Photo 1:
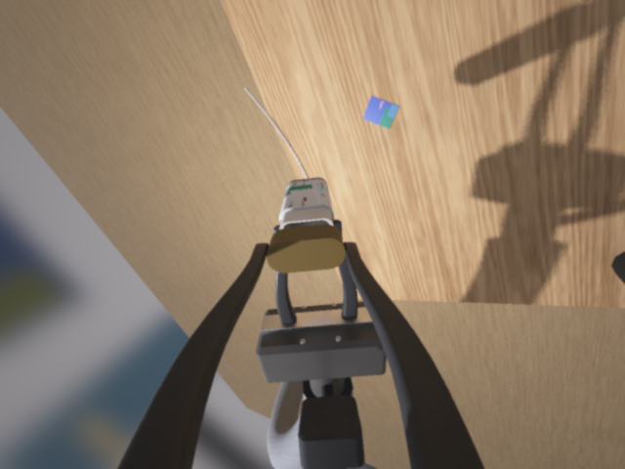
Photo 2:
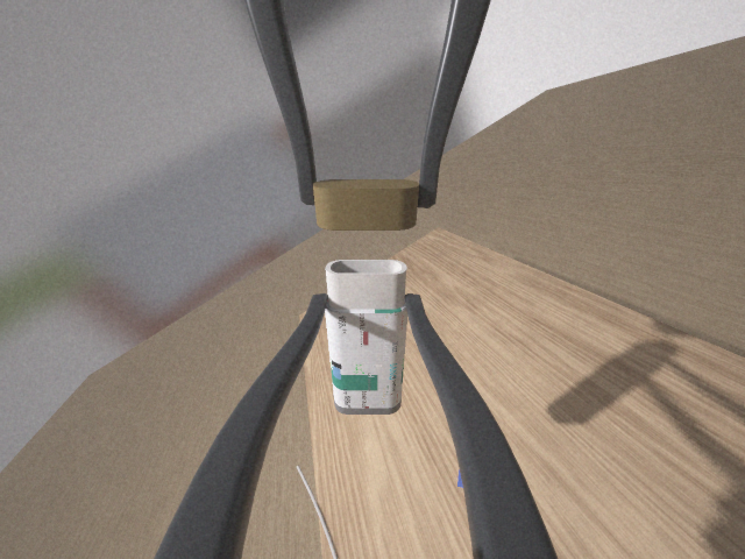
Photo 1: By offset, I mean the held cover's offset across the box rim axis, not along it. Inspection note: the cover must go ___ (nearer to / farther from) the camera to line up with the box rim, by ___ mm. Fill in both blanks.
Farther from, 3 mm
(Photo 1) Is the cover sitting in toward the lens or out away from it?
in
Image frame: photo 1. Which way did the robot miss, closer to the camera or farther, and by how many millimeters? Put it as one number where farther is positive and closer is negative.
-3 mm
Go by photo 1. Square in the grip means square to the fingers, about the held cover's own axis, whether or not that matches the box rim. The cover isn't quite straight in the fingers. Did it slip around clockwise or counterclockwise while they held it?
It slipped around counterclockwise, 5 degrees.
